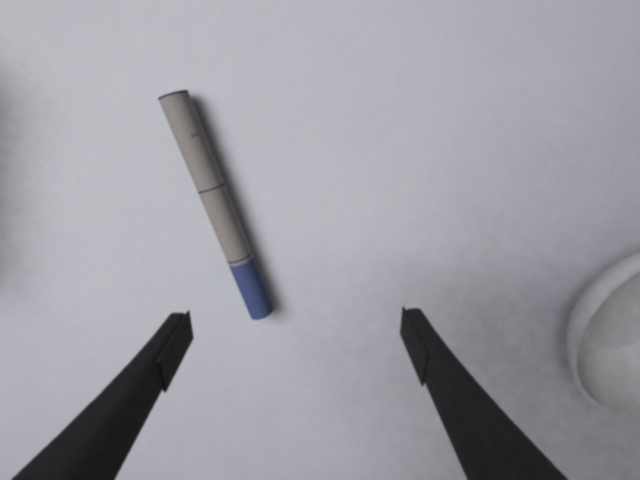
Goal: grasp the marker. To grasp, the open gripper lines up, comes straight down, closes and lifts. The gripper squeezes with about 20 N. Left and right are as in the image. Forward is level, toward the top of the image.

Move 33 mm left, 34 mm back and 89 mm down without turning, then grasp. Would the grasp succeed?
Yes

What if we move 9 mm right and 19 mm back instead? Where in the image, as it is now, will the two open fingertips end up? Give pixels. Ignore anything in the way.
(221, 364) and (419, 360)

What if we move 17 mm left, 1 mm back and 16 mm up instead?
(125, 354) and (363, 349)
